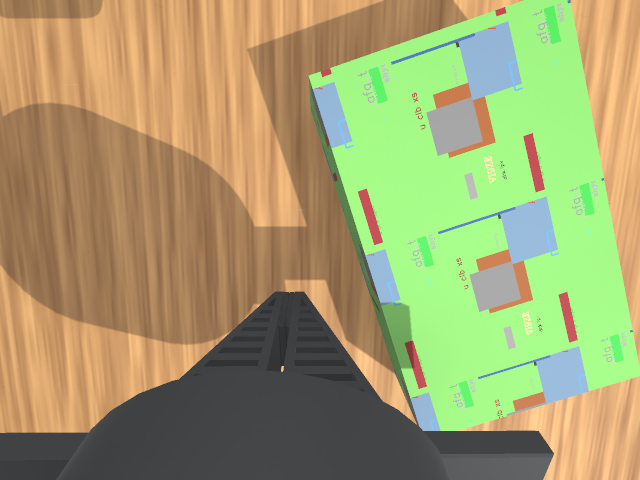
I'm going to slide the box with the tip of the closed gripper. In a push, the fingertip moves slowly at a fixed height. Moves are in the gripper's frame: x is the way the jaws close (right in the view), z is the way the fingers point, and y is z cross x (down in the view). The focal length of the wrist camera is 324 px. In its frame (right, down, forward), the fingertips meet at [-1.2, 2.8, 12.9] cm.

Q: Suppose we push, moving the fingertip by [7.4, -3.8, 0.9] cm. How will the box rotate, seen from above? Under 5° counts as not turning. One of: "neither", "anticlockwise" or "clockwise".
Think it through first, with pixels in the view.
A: The push goes from [290, 310] to [481, 213].
In the view, it goes mostly right.
The center of mass is at [459, 229]. Projected to the push's height, it's at [453, 227].
The push's line passes through the center of mass.
Pushing right, through the center of mass, slides it with almost no turn.
Answer: neither

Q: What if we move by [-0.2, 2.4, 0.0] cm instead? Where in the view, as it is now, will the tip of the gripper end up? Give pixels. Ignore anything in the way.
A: [285, 357]
